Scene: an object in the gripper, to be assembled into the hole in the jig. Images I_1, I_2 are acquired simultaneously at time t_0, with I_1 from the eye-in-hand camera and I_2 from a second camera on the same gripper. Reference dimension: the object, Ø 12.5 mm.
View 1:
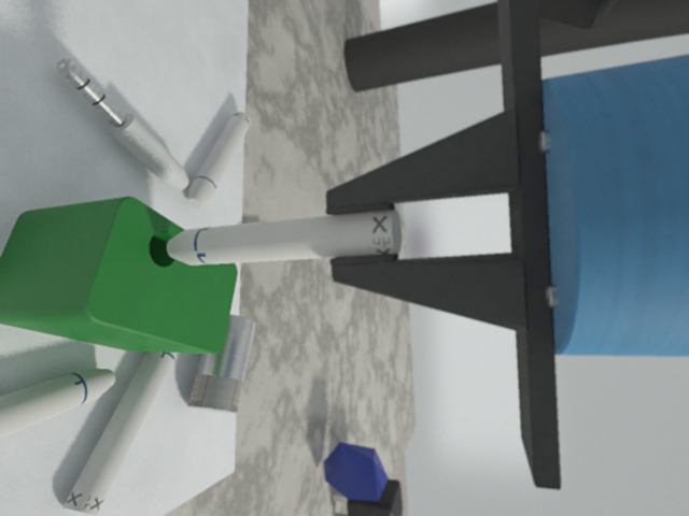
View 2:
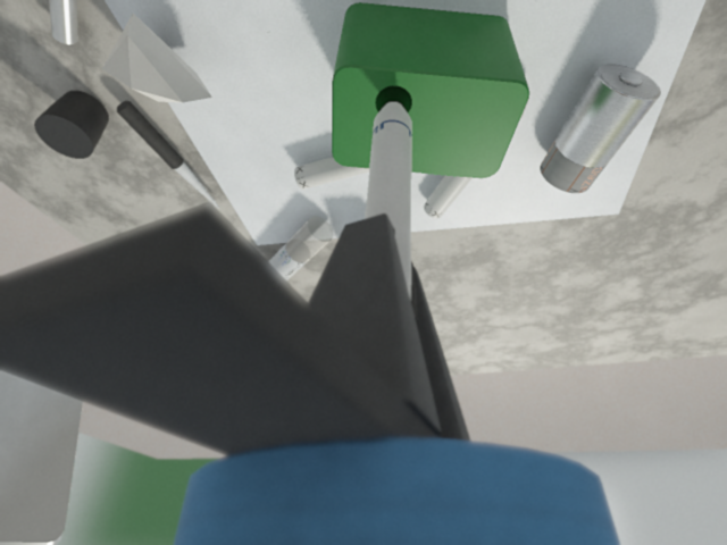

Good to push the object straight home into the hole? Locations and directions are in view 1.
Yes. It's lined up and straight, so slide it straight in.
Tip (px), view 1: (174, 248)
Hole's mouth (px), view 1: (163, 249)
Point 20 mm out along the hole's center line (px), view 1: (210, 245)
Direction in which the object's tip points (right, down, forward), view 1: [-0.94, 0.05, 0.35]
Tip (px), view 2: (393, 111)
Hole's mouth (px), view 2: (393, 103)
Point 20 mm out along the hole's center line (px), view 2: (392, 138)
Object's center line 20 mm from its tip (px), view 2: (391, 149)
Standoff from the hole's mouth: 4.9 mm
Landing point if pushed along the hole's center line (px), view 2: (393, 103)
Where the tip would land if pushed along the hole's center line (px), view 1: (163, 249)
